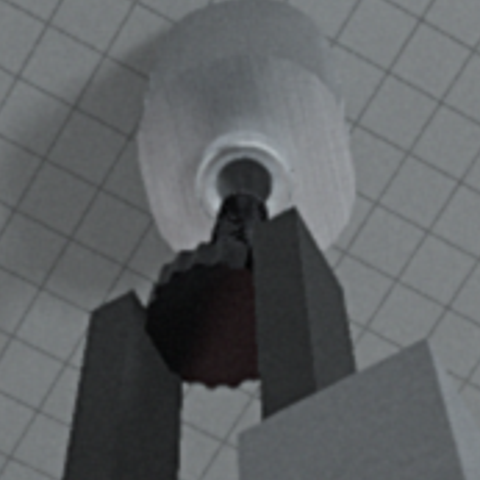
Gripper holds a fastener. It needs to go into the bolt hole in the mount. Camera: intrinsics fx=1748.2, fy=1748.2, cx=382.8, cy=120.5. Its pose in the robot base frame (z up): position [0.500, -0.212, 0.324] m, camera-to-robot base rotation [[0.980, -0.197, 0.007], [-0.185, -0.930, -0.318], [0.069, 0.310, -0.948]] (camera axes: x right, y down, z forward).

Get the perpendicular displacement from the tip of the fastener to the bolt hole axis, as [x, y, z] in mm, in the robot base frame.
[0.0, 0.0, 0.0]

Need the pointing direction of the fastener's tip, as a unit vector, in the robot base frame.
[0.10, 0.03, -0.99]

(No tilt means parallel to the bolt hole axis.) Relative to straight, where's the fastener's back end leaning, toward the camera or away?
It's leaning away from the camera.

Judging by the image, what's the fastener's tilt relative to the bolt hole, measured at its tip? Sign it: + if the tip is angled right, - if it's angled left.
5°

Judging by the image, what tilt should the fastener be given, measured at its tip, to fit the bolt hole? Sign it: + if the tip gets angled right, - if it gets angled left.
-5°

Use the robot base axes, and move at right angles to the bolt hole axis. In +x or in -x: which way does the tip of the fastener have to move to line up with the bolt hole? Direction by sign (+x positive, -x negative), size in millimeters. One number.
0.0
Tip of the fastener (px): (243, 213)
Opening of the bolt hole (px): (244, 187)
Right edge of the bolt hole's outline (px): (273, 188)
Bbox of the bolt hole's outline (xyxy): [215, 160, 273, 214]
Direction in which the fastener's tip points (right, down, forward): [0.03, -0.36, 0.93]
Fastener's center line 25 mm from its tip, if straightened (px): (242, 303)
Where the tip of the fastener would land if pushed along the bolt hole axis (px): (244, 187)
